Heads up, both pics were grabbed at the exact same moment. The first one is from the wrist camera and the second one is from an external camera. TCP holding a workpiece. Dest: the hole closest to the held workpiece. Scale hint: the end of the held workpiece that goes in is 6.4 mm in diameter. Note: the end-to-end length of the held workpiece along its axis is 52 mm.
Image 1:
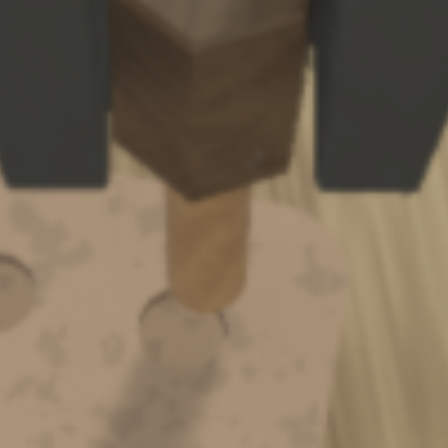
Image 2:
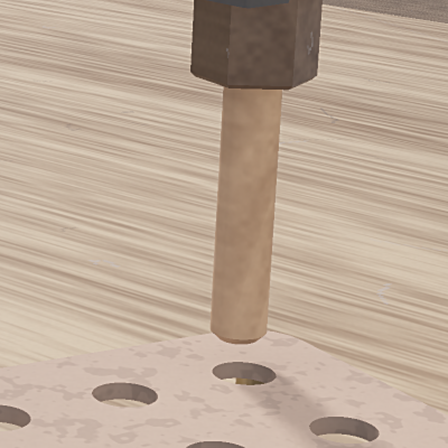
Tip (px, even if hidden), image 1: (206, 279)
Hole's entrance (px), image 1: (181, 328)
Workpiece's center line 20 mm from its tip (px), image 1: (208, 177)
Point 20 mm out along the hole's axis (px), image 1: (184, 232)
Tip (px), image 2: (237, 337)
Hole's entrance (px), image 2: (244, 373)
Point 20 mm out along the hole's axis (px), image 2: (255, 202)
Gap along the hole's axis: 2.9 mm
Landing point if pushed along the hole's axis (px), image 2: (236, 361)
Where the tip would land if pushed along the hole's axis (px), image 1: (205, 293)

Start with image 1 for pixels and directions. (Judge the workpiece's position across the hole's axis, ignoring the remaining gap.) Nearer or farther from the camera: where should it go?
nearer

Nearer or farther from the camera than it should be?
farther
